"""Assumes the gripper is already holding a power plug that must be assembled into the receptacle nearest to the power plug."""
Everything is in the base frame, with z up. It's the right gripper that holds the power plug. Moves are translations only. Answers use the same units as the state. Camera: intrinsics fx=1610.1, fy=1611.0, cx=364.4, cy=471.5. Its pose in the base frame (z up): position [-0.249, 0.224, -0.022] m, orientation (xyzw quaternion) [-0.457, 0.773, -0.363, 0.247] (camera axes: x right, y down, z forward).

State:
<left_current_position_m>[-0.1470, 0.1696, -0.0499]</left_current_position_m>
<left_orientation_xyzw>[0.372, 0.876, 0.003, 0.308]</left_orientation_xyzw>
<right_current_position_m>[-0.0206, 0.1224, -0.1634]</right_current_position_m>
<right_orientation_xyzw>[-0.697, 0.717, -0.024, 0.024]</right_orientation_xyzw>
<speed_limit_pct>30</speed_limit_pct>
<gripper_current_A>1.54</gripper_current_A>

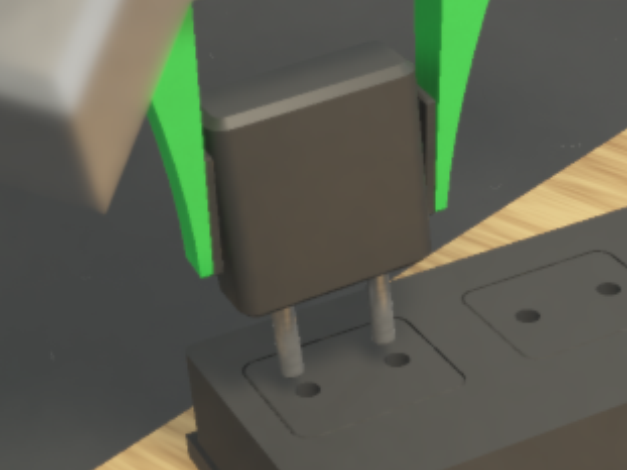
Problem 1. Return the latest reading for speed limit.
30%
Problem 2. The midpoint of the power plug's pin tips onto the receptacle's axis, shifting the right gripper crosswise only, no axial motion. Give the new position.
[-0.0213, 0.1201, -0.1634]
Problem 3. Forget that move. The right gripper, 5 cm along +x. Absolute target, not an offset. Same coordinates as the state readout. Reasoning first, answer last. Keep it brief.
Now at [-0.0206, 0.1224, -0.1634]
Move by [0.0500, 0.0000, 0.0000]
x: -0.0206 + 0.0500 = 0.0294
y: 0.1224 + 0.0000 = 0.1224
z: -0.1634 + 0.0000 = -0.1634
Answer: [0.0294, 0.1224, -0.1634]
